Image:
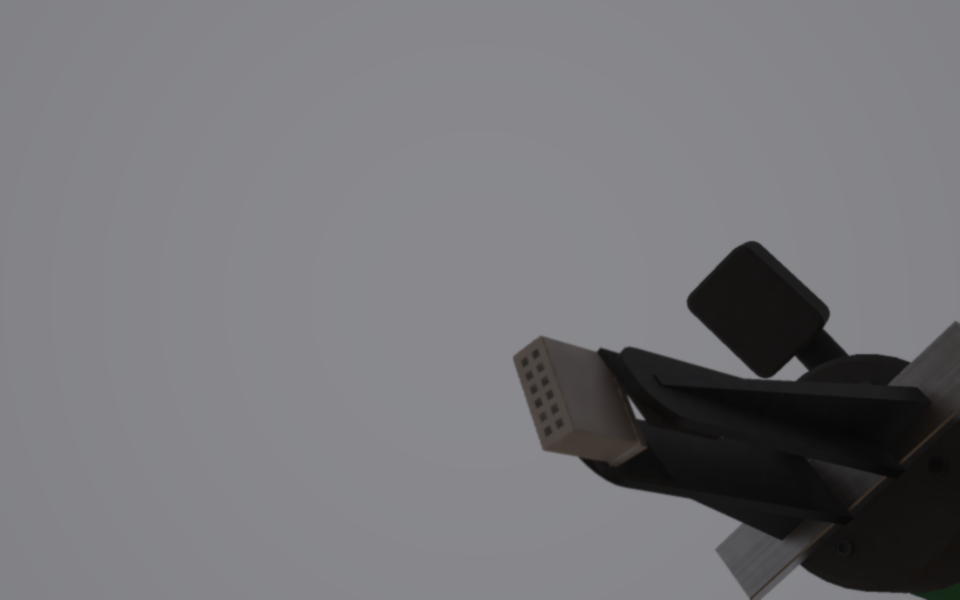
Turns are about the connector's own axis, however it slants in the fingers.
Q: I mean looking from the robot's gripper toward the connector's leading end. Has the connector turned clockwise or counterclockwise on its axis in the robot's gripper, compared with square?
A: Counterclockwise

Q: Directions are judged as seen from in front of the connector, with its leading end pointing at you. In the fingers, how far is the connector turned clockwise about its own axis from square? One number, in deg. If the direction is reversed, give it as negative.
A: 14
